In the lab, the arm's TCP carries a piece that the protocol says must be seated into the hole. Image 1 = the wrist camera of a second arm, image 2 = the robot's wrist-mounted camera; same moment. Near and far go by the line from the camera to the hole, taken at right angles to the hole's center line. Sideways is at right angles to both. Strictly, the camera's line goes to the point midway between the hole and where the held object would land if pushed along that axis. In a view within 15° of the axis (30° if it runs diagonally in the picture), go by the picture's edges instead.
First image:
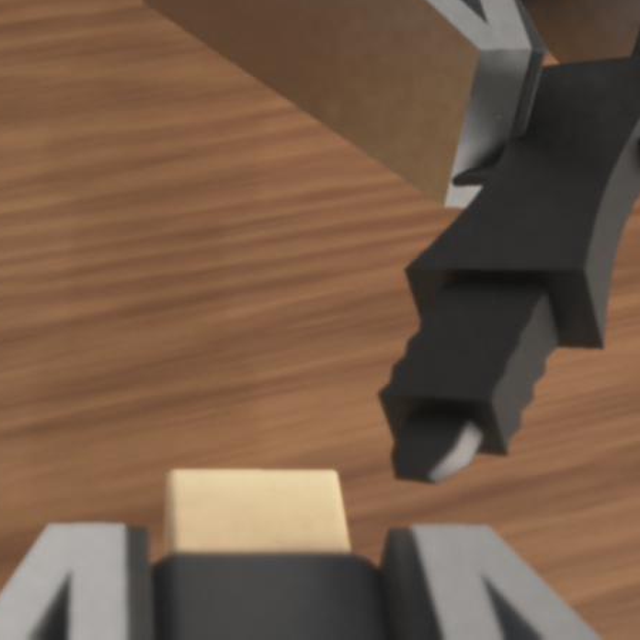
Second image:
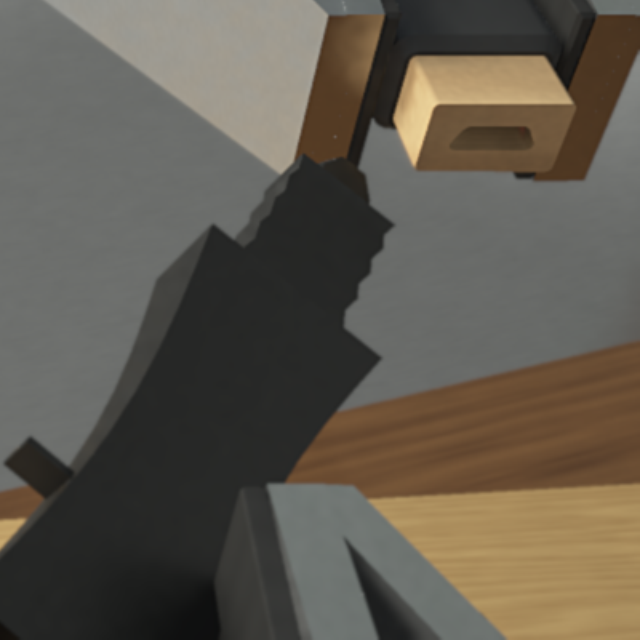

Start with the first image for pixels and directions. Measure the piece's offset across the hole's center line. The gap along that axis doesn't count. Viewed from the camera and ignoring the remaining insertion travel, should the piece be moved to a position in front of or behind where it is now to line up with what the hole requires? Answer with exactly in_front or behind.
in_front

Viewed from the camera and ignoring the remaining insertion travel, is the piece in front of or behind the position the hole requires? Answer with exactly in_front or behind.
behind

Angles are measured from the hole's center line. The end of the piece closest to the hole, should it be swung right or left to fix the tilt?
It should be swung right.

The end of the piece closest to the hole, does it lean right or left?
It leans left.

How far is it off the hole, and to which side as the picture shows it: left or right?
11.6 mm to the right

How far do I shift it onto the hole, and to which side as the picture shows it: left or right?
11.6 mm to the left

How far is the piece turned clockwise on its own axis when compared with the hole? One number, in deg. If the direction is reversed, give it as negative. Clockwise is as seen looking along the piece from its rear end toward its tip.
25

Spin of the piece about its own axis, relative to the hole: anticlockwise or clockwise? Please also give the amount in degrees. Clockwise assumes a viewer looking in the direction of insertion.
Clockwise, 25°
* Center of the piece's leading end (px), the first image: (413, 477)
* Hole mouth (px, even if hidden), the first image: (248, 502)
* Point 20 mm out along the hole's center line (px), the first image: (226, 301)
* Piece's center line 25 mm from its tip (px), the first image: (519, 271)
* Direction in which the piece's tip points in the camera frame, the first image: [-0.52, 0.58, -0.62]
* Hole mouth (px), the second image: (493, 138)
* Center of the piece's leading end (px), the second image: (351, 168)
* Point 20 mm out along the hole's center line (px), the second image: (583, 311)
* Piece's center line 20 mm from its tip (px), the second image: (265, 317)
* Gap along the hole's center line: 2.9 mm
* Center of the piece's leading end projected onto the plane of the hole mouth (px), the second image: (342, 146)
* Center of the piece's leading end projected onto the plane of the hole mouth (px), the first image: (421, 510)

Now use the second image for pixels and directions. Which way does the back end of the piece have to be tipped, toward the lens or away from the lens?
Away from the lens

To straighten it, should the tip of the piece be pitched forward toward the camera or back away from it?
The tip should be pitched forward toward the camera.

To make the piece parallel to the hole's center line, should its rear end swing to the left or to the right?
Right
